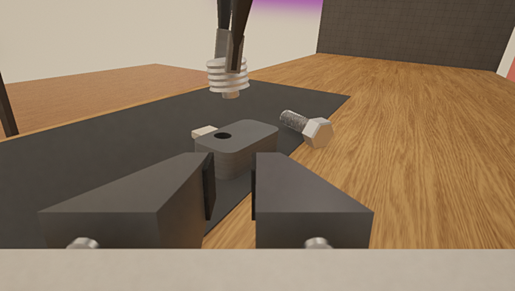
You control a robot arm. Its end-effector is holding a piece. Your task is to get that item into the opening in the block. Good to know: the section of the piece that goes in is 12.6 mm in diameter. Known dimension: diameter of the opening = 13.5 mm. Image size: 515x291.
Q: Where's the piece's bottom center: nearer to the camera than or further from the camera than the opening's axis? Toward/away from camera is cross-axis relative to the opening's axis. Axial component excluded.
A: further

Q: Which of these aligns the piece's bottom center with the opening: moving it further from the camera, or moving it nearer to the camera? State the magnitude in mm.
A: nearer, 7 mm

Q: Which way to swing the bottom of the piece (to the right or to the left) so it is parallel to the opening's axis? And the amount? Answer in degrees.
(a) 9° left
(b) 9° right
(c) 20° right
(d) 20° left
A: a

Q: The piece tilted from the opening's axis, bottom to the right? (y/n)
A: yes

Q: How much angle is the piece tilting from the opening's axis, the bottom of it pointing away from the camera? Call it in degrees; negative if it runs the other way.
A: -1

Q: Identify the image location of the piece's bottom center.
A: (231, 96)

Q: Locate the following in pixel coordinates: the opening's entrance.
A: (222, 135)

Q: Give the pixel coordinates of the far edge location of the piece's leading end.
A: (230, 94)

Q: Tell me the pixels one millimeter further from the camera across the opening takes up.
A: 0.5

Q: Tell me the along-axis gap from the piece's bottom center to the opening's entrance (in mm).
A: 29 mm

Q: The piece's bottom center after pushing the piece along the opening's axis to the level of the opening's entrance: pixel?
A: (230, 132)

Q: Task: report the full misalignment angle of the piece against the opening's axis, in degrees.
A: 9°
